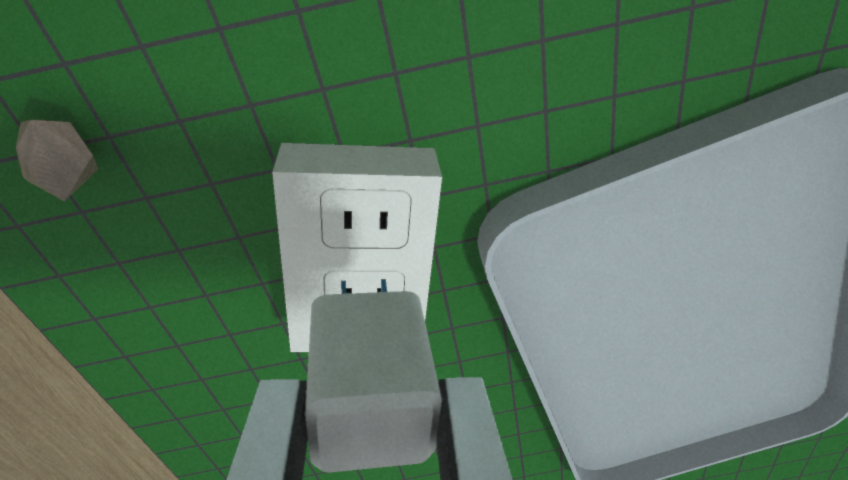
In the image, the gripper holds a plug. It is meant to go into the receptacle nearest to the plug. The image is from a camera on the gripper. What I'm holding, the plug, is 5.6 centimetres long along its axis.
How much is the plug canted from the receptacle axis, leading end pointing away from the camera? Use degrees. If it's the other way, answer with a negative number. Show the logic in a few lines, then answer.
If it were straight, the plug would be seen about 41° from end-on
It's seen about 39° from end-on
Its back end leans 41 - 39 = 2° towards the camera, so its leading end points away from the camera
=> 2
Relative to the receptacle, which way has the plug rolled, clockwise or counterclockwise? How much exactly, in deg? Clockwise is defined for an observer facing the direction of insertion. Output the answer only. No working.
counterclockwise, 1 deg
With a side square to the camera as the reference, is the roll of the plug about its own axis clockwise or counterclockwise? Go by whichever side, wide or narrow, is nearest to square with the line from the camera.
clockwise
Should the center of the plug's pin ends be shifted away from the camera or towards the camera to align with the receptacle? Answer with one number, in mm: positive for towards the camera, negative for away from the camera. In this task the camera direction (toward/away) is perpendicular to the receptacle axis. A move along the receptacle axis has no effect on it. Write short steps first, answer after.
Leading end at [363, 286], receptacle at [365, 220]
Gap along the axis ≈ 27.5 mm
Pushed straight in, it lands at [363, 237]
Its miss has a component of 17.2 px away from the camera
Scale that way ≈ 2.27 px/mm
Offset = 17.2 / 2.27 = 7.6 mm
=> 7.6
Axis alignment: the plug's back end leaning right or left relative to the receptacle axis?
right
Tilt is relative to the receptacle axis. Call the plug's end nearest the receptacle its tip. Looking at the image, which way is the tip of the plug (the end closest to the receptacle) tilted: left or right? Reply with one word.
left
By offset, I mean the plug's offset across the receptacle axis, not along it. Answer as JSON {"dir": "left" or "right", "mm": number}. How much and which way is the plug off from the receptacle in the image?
{"dir": "left", "mm": 0.9}
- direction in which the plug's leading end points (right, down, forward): [-0.15, -0.56, 0.82]
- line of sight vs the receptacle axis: 33 deg
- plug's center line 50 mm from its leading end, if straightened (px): [363, 421]
